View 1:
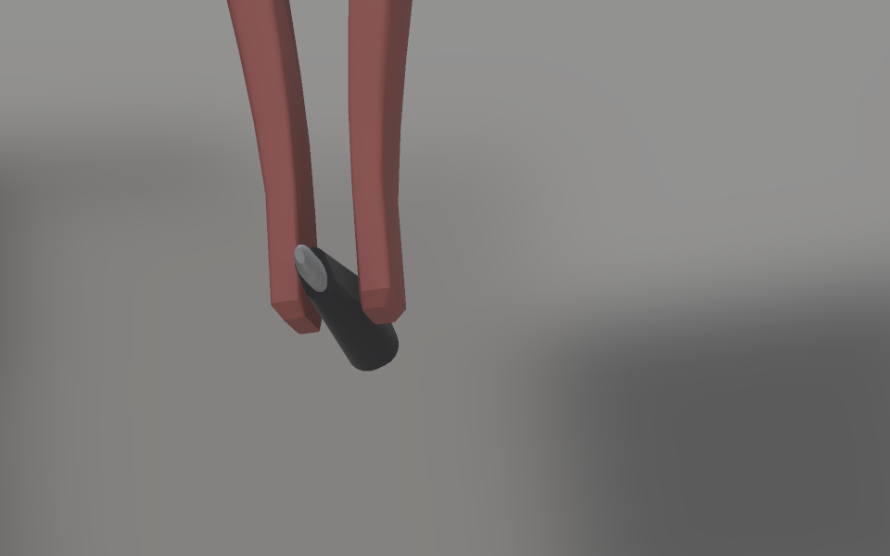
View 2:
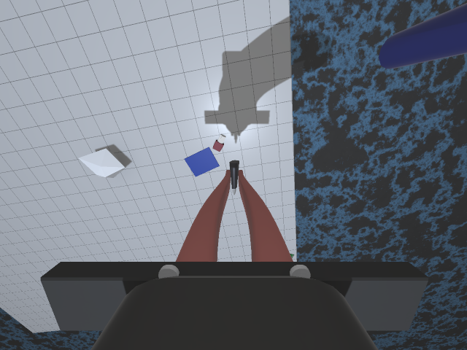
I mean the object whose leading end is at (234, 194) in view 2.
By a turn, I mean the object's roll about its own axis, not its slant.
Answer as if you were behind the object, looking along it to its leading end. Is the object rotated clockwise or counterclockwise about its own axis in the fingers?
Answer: clockwise

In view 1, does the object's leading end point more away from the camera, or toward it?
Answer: toward
